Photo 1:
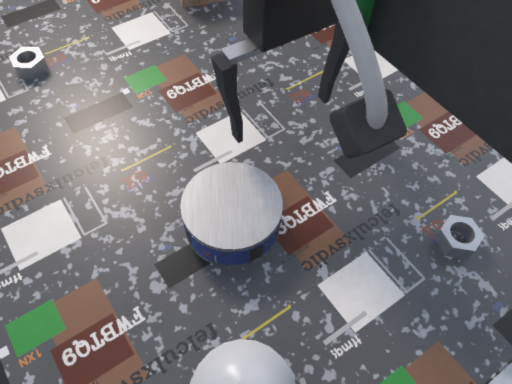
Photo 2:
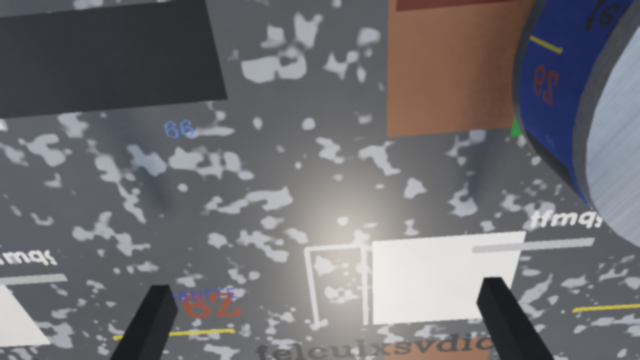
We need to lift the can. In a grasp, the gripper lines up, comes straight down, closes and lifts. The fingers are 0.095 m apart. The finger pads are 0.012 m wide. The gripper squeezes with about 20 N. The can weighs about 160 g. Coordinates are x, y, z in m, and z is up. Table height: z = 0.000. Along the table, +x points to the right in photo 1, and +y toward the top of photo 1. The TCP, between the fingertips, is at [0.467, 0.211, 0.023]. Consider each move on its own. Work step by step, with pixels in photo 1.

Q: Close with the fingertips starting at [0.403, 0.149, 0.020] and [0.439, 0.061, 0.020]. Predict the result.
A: Open fingertips: [212, 169] and [252, 258]
Their height above the table: 0.020 m
Way in: clear.
The fingers overlap it by 0.015 m from their tips.
Width at the pads: 0.084 m
Once gripped, the pads press on it head-on.
Weight: about 160 g
Center of mass: [232, 213], 0.001 m horizontally from the middle of where it's gripped
The pads can hold that.
Answer: It's held firmly, and lifts cleanly.

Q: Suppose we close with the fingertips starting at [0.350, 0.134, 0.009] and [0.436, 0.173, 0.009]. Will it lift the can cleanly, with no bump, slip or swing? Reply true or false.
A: Open fingertips: [154, 189] and [249, 156]
Their height above the table: 0.009 m
Way in: clear.
Between the pads: nothing. They close 0.007 m to the side of it.
Answer: false

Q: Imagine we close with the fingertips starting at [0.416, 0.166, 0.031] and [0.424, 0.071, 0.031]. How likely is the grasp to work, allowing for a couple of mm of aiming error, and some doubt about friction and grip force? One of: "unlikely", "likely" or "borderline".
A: Open fingertips: [227, 148] and [234, 241]
Their height above the table: 0.031 m
Way in: a finger hits the can at [241, 238].
Answer: unlikely

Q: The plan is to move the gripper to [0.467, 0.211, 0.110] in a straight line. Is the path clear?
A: Path of the gripper's tip: [281, 117] to [289, 46]
Height above the table: 0.023 m to 0.110 m
Nothing is in the way.
Answer: Yes.

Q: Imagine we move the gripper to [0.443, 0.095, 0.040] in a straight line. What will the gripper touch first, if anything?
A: Path of the gripper's tip: [281, 117] to [257, 210]
Height above the table: 0.023 m to 0.040 m
After 0.033 m, a finger hits the can at [228, 162].
Answer: The can

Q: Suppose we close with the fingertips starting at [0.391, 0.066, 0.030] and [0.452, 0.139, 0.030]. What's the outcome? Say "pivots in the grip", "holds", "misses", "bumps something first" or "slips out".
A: Open fingertips: [192, 247] and [267, 173]
Their height above the table: 0.030 m
Way in: clear.
The fingers overlap it by 0.005 m from their tips.
Width at the pads: 0.084 m
Once gripped, the pads press on it head-on.
Weight: about 160 g
Center of mass: [232, 213], 0.001 m horizontally from the middle of where it's gripped
The pads can hold that.
Answer: holds
